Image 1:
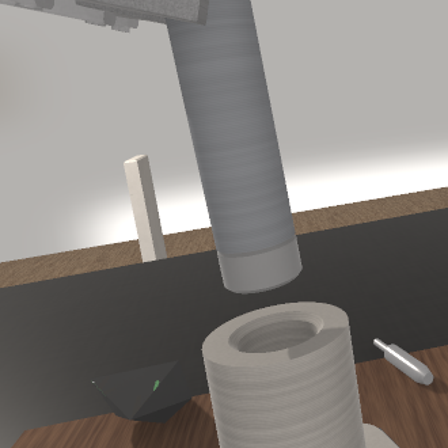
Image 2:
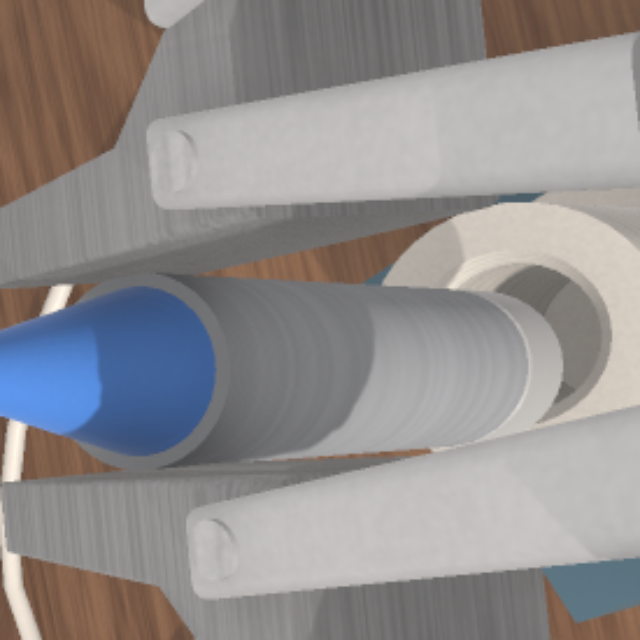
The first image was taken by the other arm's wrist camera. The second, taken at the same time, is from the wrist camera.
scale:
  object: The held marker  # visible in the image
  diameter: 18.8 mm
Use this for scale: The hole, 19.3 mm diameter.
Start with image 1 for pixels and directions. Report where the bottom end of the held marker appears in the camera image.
[264, 279]

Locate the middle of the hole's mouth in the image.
[276, 330]

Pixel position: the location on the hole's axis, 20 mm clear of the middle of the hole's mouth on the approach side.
[263, 251]

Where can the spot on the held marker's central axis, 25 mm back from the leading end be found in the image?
[243, 179]

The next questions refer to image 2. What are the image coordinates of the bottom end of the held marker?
[477, 367]

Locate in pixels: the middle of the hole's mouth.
[507, 338]

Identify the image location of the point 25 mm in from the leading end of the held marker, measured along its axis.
[375, 368]

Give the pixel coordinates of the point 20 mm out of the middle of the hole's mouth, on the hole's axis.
[426, 342]

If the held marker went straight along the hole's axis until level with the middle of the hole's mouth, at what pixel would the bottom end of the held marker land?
[524, 364]

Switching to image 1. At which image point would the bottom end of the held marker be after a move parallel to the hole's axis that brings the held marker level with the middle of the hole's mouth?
[272, 325]

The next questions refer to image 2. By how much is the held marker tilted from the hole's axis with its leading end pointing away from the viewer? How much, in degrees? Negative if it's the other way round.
2

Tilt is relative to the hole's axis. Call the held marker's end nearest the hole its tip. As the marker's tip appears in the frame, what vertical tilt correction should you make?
Tip tilted up

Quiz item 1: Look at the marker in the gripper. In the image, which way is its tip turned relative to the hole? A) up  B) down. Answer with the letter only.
B

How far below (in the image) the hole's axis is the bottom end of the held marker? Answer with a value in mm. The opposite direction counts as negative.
3

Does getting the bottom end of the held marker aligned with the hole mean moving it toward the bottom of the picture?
no

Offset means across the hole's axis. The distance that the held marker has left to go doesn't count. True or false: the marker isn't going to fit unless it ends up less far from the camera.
False

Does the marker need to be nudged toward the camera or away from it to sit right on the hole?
Away from it
